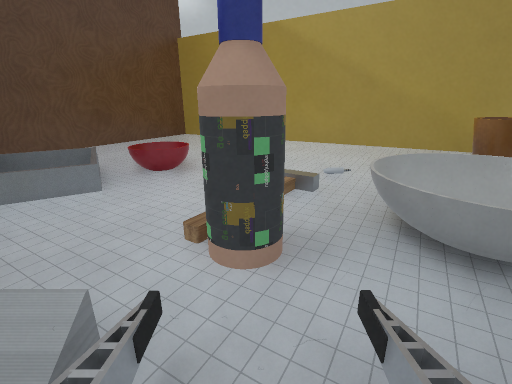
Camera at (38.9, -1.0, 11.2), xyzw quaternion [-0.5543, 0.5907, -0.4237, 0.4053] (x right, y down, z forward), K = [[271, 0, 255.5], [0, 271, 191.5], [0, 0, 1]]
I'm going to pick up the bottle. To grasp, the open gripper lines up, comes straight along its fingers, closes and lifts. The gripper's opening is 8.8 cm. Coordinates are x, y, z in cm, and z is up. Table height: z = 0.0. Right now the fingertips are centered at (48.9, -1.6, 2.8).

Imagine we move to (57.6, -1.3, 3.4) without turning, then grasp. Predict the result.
It's held firmly, and lifts cleanly.

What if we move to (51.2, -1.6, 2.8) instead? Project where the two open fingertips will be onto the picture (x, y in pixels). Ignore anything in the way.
(173, 271) and (340, 270)

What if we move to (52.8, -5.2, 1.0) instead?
(241, 277) and (385, 277)

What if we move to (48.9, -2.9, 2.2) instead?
(191, 310) and (384, 310)

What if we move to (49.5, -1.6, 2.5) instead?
(165, 296) and (352, 296)
